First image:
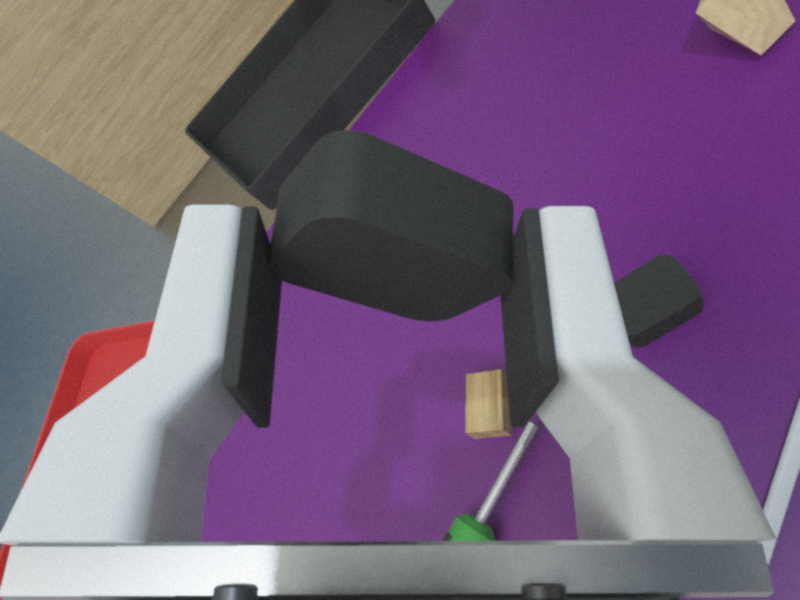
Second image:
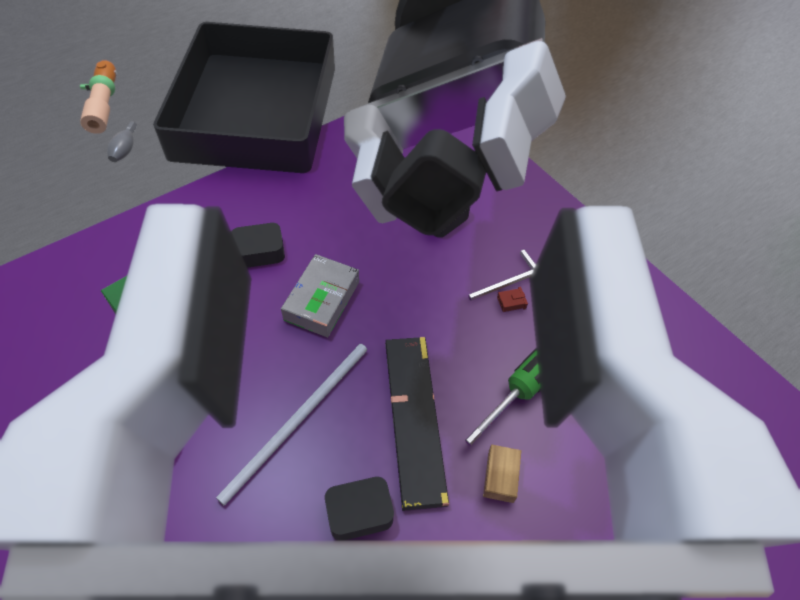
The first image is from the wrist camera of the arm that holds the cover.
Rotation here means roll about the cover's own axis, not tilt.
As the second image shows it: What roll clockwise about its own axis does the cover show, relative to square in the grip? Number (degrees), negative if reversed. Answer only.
-30.2
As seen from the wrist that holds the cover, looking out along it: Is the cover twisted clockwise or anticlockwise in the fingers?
clockwise
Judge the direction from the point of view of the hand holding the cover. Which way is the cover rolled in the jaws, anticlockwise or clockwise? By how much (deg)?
30.2 degrees clockwise
